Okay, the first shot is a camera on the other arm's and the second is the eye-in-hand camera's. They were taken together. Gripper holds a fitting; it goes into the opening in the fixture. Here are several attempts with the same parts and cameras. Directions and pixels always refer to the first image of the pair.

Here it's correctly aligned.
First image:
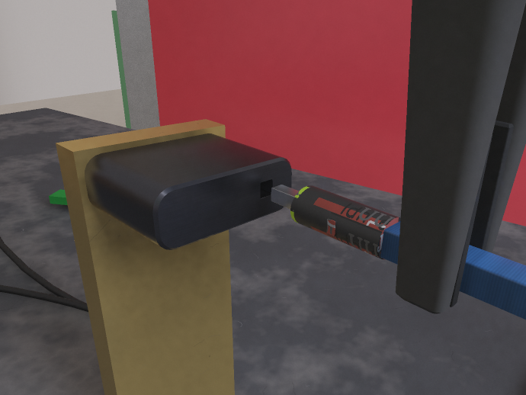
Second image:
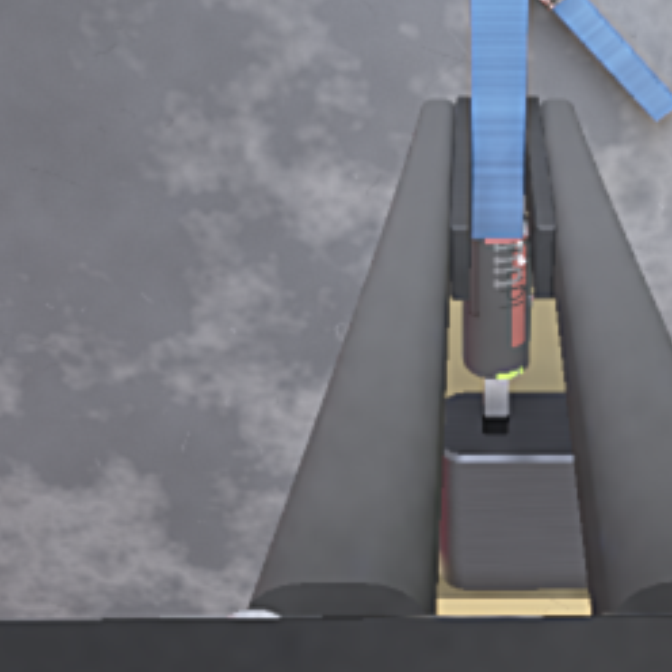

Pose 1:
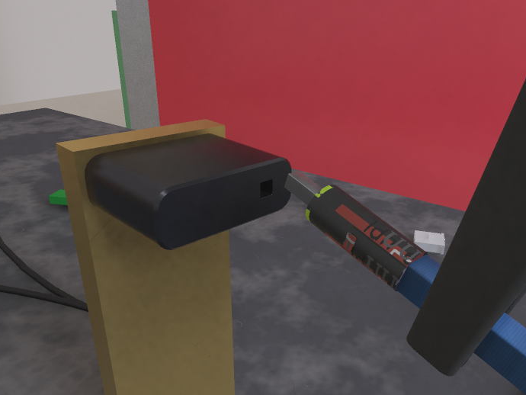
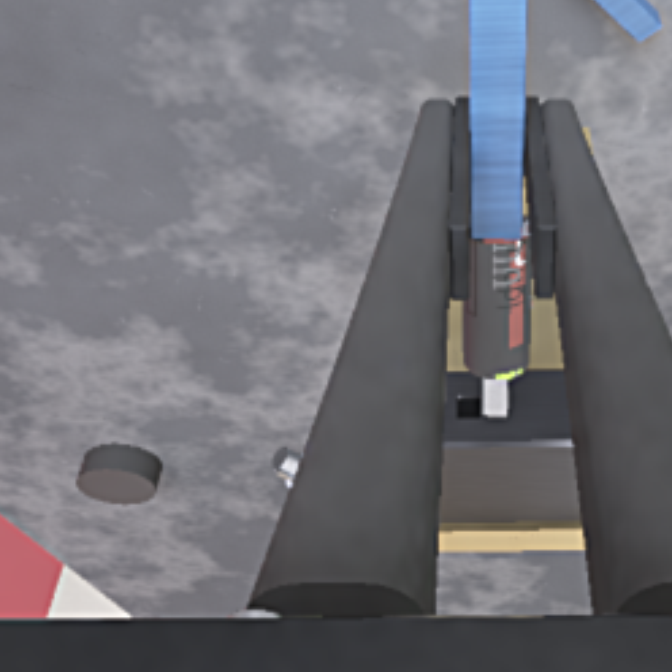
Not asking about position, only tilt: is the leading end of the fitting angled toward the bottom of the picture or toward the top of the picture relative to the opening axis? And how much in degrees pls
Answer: 15 degrees up
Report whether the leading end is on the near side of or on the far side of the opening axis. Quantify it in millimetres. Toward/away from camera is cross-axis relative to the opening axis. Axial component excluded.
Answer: 9 mm to the near side
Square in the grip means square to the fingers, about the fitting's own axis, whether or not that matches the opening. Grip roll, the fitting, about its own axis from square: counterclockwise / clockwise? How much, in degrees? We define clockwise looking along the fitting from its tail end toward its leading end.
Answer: 4 degrees clockwise
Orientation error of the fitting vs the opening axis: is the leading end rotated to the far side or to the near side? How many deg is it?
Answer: 7 degrees to the near side
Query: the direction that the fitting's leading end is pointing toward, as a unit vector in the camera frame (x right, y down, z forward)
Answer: [-0.71, -0.56, 0.42]
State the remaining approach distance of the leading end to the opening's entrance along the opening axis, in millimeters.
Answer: 15 mm

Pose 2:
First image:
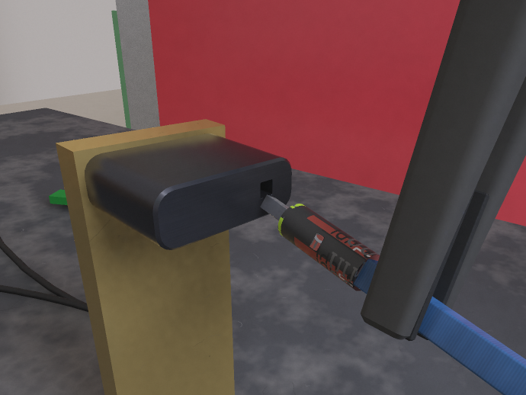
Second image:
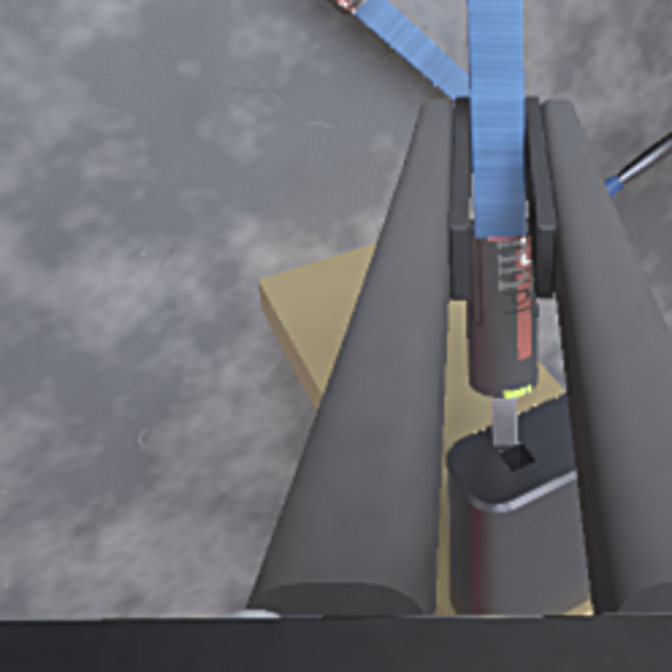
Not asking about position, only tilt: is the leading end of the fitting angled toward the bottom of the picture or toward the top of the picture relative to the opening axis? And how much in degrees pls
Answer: 10 degrees up
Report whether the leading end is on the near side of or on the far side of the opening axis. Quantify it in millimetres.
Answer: 2 mm to the far side
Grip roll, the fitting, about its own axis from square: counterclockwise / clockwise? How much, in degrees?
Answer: 0 degrees
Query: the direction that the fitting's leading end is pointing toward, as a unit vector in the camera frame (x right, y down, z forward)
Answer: [-0.71, -0.48, 0.52]
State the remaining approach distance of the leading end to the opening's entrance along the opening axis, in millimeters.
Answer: 1 mm

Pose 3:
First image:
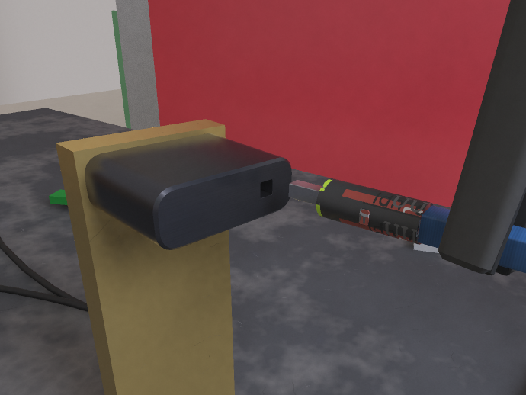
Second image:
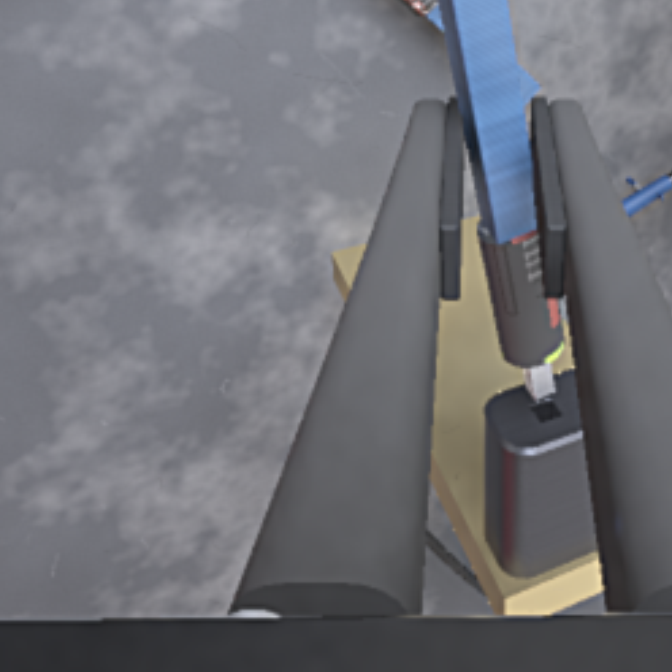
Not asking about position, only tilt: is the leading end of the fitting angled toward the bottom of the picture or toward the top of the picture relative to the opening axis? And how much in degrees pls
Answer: 5 degrees down
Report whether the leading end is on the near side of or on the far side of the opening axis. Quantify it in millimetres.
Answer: 1 mm to the far side
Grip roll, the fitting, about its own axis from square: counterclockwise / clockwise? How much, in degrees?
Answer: 23 degrees counterclockwise
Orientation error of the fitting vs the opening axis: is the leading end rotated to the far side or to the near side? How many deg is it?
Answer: 8 degrees to the near side
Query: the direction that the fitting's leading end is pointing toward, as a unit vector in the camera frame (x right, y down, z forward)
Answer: [-0.87, -0.26, 0.42]
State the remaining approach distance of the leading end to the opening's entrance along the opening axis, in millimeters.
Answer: 8 mm
